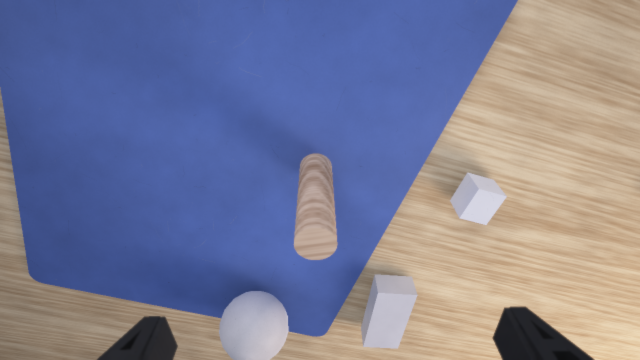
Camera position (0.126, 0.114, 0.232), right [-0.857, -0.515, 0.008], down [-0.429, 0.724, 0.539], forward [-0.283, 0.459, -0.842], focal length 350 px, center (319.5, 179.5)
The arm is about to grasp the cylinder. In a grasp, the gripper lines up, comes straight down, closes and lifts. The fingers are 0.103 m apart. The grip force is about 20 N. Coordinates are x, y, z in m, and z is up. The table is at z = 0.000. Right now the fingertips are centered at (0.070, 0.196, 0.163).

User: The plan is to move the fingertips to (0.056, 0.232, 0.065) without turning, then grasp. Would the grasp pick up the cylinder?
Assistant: Yes.
